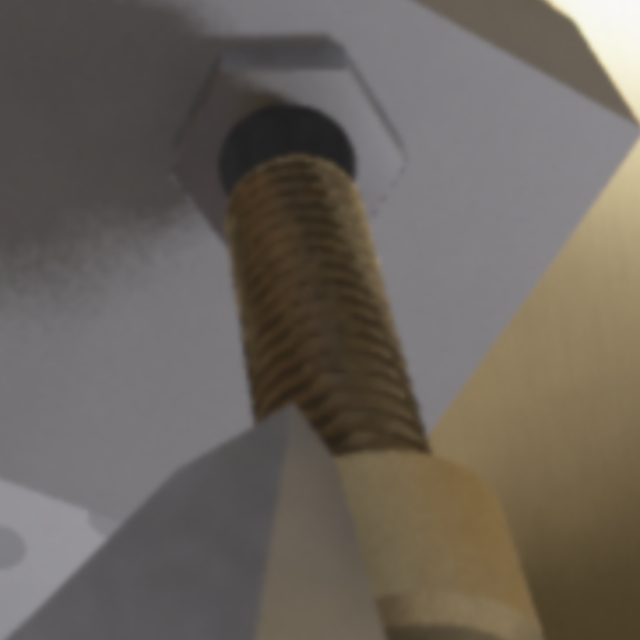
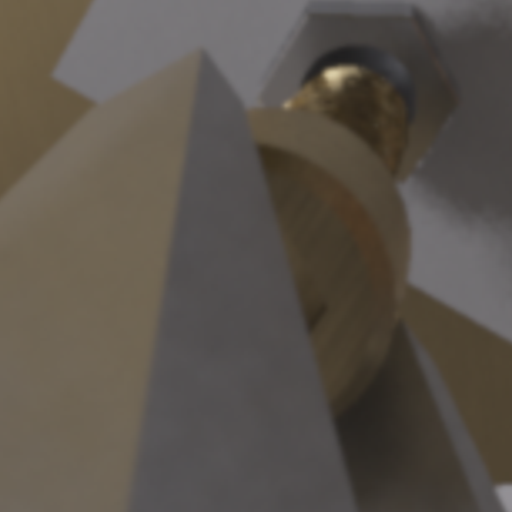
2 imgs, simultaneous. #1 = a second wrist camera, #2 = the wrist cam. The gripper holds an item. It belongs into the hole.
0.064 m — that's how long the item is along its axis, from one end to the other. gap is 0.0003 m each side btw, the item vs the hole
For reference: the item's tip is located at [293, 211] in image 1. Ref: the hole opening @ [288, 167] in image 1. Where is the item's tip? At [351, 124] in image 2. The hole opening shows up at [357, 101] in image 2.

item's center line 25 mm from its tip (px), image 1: [324, 360]
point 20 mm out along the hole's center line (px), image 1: [291, 247]
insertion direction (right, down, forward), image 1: [-0.10, -0.53, 0.84]
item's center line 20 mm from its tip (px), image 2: [326, 161]
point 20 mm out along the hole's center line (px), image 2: [350, 159]
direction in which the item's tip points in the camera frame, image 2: [0.17, -0.09, 0.98]
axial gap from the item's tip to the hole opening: 10.3 mm
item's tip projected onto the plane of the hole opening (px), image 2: [354, 96]
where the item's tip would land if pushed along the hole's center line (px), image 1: [291, 172]
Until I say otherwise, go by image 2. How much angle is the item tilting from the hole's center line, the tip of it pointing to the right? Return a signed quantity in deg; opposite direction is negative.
6.3
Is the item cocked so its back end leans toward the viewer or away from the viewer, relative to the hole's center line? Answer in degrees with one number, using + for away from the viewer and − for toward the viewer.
-8.9
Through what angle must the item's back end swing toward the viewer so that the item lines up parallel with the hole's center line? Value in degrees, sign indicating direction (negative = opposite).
-8.9
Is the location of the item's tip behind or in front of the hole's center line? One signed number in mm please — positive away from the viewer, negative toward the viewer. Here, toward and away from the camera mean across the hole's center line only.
-0.6
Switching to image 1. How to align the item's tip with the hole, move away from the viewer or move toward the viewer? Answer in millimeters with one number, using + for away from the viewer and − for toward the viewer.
-0.6
